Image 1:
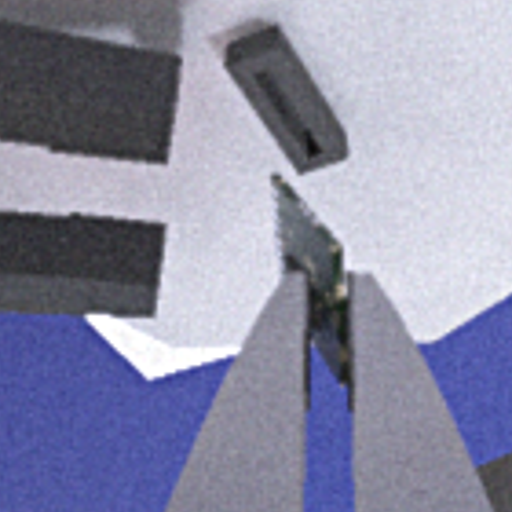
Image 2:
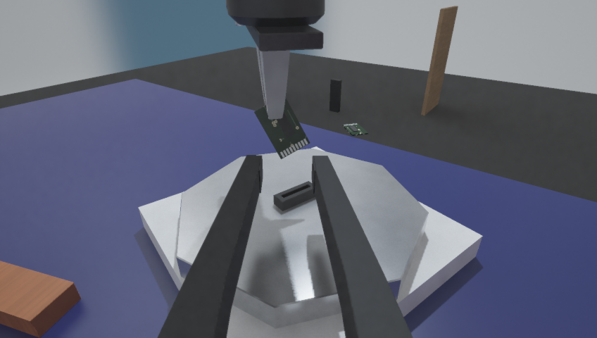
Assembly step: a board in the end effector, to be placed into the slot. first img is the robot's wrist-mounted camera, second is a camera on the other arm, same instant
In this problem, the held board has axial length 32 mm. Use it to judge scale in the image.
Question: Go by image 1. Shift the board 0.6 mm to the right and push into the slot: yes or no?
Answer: No. Swing the board's back end 16° to the left and 27° away from the viewer, pivoting on its leading end. Twist it 25° anticlockwise, as seen from its back end. Then make that move, and push it straight in.
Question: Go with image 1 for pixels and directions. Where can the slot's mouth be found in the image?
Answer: [288, 115]
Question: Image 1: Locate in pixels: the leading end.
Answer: [279, 234]
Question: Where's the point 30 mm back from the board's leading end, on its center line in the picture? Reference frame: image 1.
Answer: [337, 312]
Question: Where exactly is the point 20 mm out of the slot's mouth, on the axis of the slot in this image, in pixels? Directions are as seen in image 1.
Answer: [284, 195]
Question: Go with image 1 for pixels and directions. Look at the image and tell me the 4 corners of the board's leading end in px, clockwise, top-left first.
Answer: [269, 174], [279, 172], [289, 291], [280, 293]
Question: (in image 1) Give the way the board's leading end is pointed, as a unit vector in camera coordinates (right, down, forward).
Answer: [-0.29, -0.42, 0.86]
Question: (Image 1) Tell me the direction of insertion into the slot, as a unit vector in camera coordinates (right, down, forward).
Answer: [0.00, -0.79, 0.61]
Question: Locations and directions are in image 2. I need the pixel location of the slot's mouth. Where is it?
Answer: [296, 190]
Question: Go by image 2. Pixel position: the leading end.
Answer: [295, 151]
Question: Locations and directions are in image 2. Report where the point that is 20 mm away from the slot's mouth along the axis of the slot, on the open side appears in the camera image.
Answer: [295, 163]
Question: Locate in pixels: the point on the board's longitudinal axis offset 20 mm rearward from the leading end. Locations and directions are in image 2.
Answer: [279, 121]
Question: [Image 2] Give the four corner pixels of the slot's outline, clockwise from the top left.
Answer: [280, 195], [307, 184], [310, 186], [283, 197]
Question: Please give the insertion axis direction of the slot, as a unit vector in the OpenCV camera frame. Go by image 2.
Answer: [0.00, 0.87, 0.49]
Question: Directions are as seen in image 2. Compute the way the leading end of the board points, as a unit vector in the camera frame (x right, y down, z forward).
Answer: [0.47, 0.85, 0.24]
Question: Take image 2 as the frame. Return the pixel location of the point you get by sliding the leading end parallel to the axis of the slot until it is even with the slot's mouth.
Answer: [296, 191]
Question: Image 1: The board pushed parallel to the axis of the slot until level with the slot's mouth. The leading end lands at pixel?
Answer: [285, 115]
